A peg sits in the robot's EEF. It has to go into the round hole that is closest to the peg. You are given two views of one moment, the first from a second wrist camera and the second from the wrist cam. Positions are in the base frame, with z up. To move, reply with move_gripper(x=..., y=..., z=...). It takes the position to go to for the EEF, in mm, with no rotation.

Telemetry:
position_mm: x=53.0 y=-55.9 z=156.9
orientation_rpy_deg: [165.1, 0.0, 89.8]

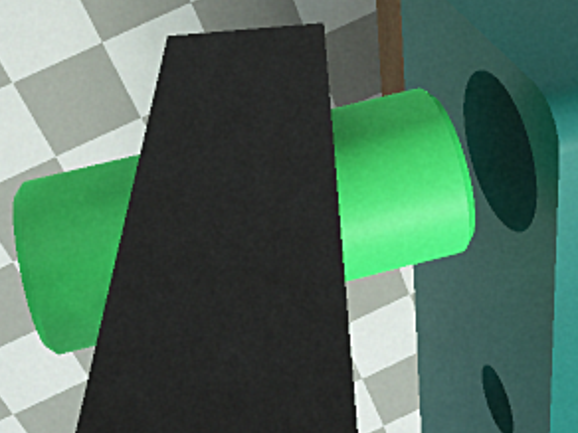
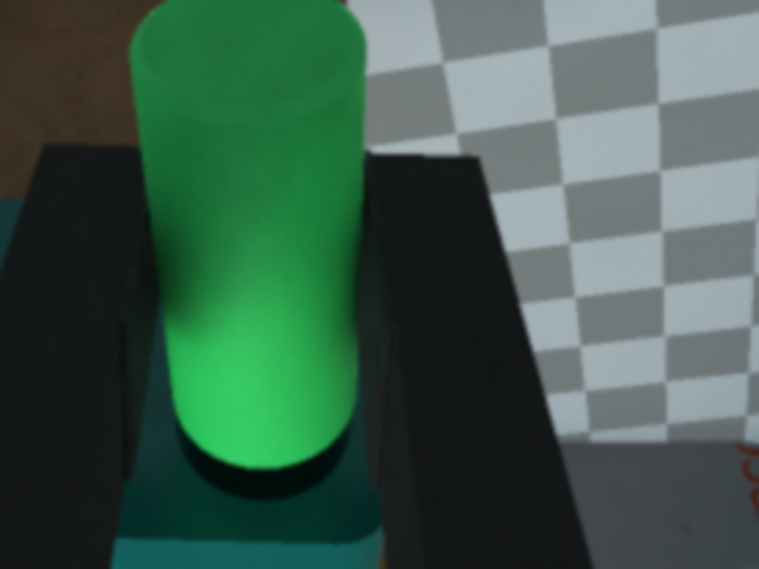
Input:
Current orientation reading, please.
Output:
[165.1, 0.0, 89.8]
